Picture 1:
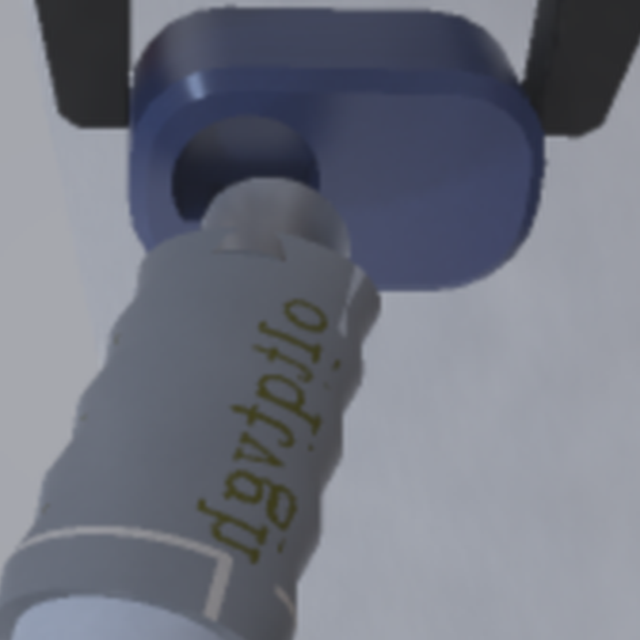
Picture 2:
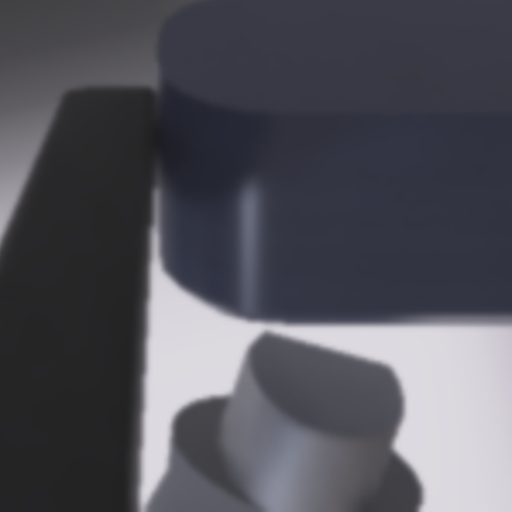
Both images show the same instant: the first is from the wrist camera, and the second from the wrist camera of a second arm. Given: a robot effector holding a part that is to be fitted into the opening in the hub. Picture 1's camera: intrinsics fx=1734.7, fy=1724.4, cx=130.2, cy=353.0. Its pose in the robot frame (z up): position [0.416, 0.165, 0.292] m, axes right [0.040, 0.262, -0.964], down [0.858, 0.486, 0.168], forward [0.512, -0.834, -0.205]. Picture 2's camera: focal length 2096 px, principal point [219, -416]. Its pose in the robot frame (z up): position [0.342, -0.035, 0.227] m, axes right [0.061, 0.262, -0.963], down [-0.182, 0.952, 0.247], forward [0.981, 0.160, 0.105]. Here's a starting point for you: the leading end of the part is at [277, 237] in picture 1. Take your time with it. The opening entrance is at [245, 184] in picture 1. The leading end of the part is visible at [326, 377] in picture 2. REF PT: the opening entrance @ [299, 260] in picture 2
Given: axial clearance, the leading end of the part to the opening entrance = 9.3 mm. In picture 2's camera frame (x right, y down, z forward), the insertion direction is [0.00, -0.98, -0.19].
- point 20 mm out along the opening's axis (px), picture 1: [260, 298]
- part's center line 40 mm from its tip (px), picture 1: [152, 585]
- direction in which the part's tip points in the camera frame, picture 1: [0.26, -0.61, 0.75]
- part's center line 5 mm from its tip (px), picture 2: [307, 431]
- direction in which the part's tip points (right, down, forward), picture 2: [0.26, -0.91, -0.32]
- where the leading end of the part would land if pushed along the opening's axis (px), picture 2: [327, 258]
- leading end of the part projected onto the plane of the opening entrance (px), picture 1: [269, 187]
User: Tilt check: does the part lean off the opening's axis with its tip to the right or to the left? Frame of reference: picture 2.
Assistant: right
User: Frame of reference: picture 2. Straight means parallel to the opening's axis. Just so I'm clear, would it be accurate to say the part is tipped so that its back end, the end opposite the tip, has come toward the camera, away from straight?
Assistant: No
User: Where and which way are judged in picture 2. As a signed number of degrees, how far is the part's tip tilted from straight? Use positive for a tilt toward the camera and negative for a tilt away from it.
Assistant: +8°
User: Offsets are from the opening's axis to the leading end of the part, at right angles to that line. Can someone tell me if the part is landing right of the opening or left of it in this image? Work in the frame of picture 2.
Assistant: It's landing right of it.
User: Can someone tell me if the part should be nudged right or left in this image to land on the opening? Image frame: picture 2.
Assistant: It should be nudged left.
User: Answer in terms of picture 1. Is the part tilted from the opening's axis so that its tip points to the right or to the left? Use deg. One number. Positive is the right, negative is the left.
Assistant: 16
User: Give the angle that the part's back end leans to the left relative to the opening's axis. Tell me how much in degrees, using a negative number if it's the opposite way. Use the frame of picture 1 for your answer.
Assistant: 16
